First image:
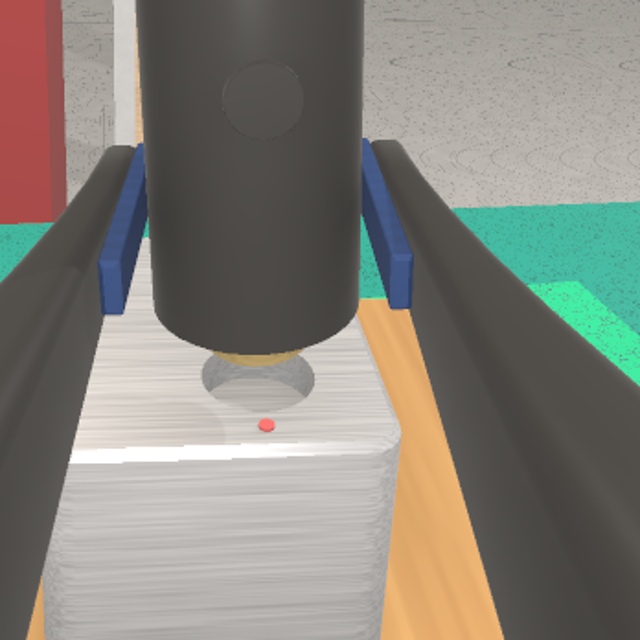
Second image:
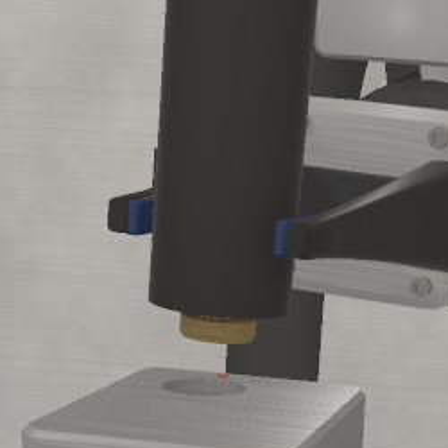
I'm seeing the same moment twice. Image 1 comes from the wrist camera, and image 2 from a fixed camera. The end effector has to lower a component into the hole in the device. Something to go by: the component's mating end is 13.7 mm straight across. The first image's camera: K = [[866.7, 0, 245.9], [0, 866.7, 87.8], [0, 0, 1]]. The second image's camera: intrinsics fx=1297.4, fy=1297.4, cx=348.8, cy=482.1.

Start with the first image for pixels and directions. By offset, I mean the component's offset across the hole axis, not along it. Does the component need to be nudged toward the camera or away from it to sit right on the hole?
Away from it
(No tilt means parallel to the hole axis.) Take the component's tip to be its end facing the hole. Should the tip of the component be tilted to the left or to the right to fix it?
The tip should be tilted to the left.
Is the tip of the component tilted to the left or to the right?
The tip is tilted to the right.
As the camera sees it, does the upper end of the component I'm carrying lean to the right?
No
